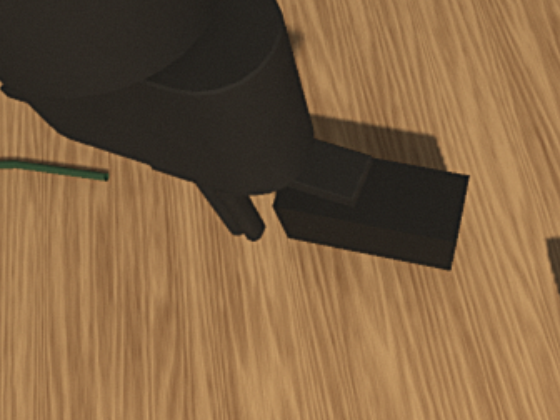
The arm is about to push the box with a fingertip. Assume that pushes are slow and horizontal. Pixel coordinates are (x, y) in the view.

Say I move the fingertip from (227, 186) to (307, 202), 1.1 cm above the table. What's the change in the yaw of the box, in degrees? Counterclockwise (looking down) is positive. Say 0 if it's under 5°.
0
